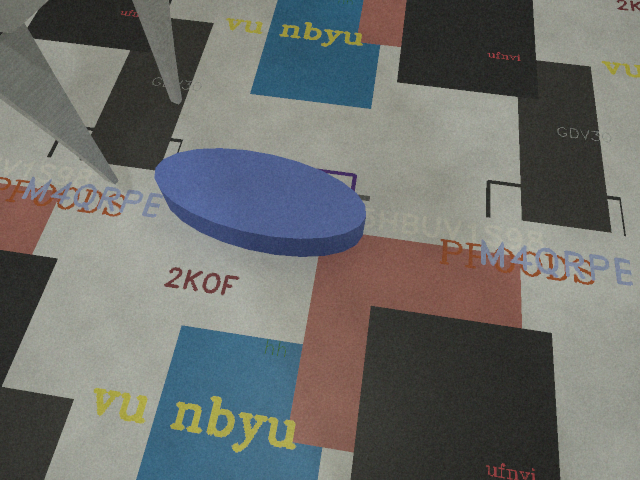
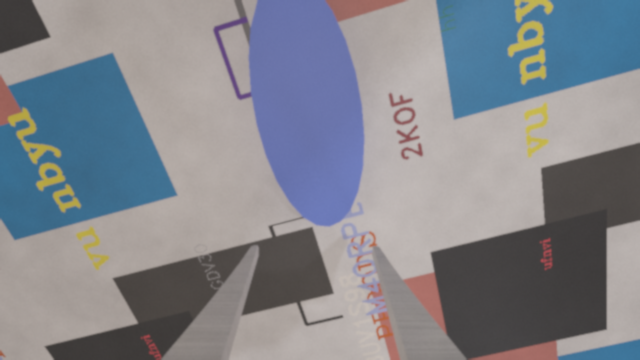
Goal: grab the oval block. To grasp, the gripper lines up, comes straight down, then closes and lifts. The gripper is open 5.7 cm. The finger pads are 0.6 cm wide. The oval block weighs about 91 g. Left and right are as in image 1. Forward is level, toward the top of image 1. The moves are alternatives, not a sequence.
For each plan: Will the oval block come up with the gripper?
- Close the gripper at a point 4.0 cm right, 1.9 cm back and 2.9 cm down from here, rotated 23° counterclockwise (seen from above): Yes.
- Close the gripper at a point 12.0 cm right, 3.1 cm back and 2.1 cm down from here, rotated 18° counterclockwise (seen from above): No.
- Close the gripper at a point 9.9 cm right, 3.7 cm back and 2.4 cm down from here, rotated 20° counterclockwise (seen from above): Yes.
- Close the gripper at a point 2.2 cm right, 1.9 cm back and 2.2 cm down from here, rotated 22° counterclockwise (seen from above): Yes.
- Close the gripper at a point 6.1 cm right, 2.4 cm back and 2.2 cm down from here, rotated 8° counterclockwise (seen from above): Yes.
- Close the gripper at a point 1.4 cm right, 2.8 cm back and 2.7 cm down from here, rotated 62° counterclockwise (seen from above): No.
